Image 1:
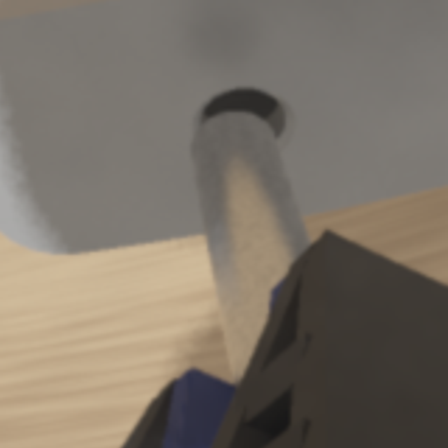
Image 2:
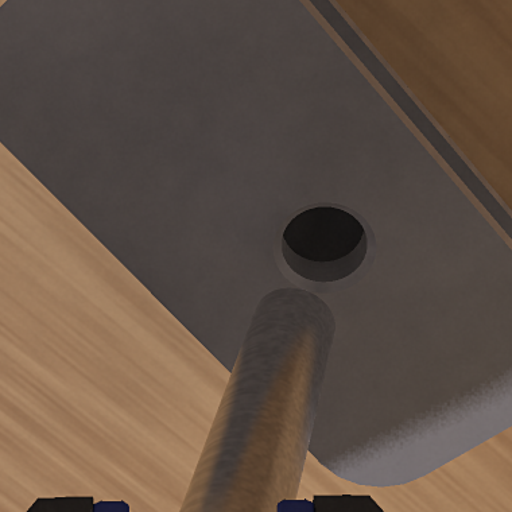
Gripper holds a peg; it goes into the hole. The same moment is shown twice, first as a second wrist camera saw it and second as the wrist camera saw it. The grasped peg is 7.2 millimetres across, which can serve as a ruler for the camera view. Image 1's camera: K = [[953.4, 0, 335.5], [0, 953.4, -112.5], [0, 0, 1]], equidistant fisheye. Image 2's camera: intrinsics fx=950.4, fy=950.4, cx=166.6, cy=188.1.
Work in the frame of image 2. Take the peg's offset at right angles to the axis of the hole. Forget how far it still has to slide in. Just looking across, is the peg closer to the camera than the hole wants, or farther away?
farther away
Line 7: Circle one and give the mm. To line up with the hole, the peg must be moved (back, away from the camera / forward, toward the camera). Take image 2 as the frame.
Forward, toward the camera, 3.2 mm
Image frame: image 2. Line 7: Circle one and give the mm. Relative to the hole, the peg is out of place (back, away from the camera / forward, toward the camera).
Back, away from the camera, 3.2 mm
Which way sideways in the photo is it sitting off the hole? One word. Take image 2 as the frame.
left
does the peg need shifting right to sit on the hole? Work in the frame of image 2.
yes
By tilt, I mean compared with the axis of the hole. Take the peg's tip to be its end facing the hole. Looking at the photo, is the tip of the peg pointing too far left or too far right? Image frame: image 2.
It's pointing too far right.
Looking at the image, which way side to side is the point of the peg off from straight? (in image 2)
Right
